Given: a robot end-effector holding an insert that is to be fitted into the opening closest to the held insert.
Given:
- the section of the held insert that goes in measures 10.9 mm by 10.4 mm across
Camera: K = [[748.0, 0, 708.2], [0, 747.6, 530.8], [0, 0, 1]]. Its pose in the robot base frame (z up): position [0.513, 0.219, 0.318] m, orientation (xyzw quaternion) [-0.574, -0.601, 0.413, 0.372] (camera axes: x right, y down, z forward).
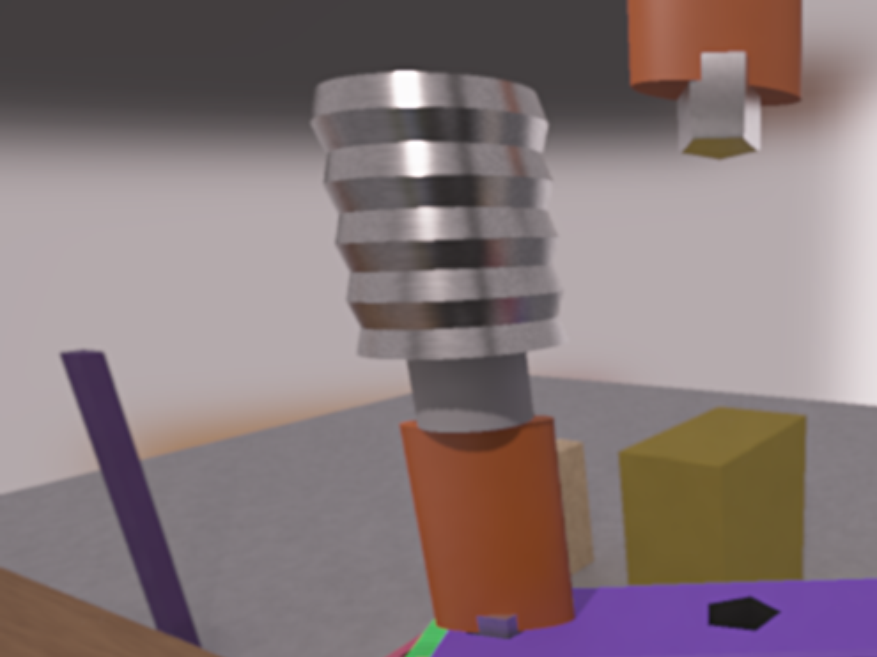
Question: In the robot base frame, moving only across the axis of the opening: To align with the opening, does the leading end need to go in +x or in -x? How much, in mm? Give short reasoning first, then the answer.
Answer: Move right ≈ 1.6 mm, along [-0.04, 1.00, 0.01]
Move away from the camera ≈ 0.2 mm, along [-1.00, -0.04, -0.03]
x: 1.6 × -0.04 + 0.2 × -1.0 = -0.3 mm
Answer: -x, 0.3 mm
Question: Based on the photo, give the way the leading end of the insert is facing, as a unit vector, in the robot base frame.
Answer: [0.19, 0.00, -0.98]
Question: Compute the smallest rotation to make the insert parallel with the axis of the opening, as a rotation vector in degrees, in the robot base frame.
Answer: [0, 9, 0]
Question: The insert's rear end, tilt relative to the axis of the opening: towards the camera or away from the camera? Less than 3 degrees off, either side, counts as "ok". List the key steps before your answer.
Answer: If it were straight, the insert would be seen about 96° from end-on
It's seen about 105° from end-on
Its rear end leans 105 - 96 = 9° away from the camera, so its leading end points towards the camera
Answer: Away
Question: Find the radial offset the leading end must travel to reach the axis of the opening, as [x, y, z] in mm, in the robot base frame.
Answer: [-0.2, 1.6, 0.0]
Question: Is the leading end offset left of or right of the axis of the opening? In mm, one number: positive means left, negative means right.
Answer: +1.6
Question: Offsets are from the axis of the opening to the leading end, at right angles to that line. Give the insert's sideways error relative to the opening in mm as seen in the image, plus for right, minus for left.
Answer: -1.6 mm
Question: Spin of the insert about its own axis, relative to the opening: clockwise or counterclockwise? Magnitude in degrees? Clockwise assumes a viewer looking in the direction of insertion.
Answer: Counterclockwise, 15 degrees
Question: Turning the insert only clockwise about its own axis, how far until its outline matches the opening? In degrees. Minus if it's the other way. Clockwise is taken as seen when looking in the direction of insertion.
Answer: +15
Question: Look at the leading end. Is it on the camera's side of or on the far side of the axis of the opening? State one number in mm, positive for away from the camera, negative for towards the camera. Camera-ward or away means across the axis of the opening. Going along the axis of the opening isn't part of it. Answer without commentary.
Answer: -0.2
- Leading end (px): (719, 148)
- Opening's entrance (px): (740, 613)
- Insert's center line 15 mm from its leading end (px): (717, 21)
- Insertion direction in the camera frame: [0.03, 0.93, 0.36]
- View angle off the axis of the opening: 63 degrees
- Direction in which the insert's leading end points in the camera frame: [0.01, 0.98, 0.20]
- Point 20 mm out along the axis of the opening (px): (738, 497)
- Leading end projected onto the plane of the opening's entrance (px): (730, 613)
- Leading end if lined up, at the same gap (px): (731, 148)
